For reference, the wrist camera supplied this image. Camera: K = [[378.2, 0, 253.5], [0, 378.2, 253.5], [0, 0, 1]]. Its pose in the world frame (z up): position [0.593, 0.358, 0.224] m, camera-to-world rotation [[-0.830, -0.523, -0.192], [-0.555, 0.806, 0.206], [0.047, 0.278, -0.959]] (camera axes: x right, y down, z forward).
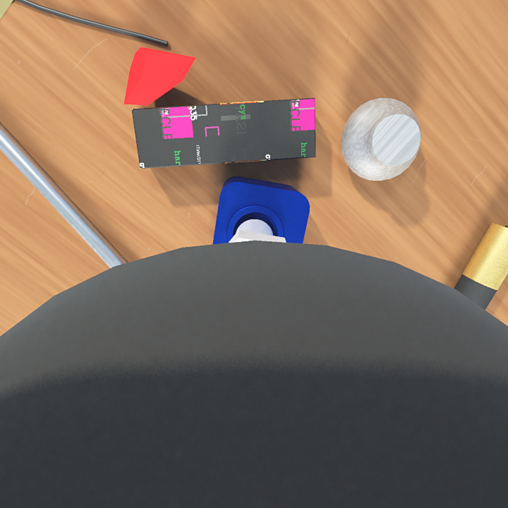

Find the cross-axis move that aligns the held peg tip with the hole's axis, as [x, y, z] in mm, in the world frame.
[0.0, -1.2, 0.0]

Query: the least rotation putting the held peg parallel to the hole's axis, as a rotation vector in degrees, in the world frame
[1, -2, 0]

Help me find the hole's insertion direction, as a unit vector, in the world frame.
[0.00, 0.00, -1.00]
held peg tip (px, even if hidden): [254, 237]
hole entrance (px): [255, 234]
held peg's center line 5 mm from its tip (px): [254, 239]
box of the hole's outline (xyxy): [235, 215, 274, 253]
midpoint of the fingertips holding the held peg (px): [254, 258]
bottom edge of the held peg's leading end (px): [254, 251]
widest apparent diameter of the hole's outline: 39 px
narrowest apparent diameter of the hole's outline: 38 px
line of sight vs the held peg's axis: 13.6°
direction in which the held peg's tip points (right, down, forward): [0.00, -0.28, 0.96]

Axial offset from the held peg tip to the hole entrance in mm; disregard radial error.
Can't tell exactly when looking along the axis: roughly 0 to 5 mm. A side view would help.
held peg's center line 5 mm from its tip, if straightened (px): [254, 239]
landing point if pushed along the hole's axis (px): [254, 236]
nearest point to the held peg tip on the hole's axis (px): [255, 235]
